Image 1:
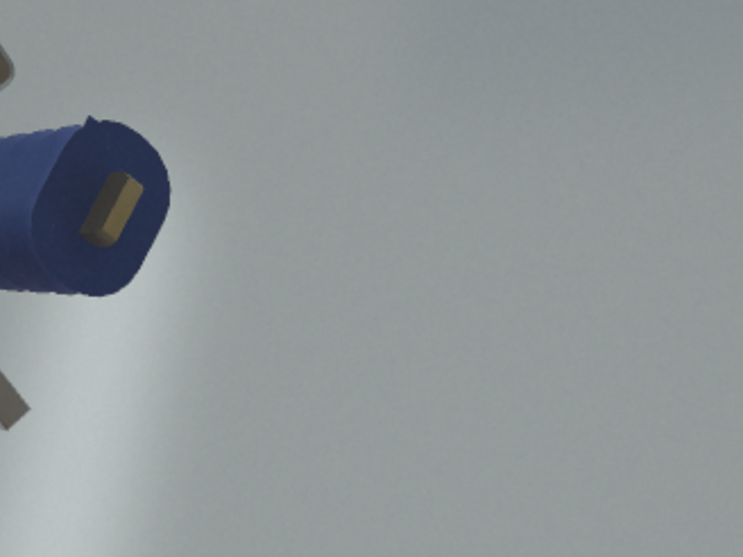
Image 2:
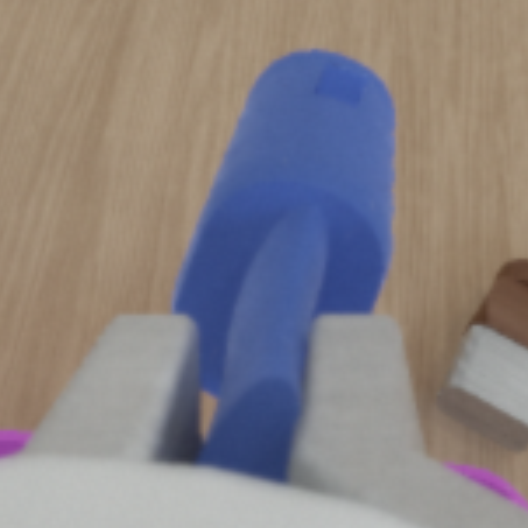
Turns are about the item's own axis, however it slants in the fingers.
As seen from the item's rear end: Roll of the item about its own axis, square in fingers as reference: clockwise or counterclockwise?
Clockwise
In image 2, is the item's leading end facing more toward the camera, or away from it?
Away
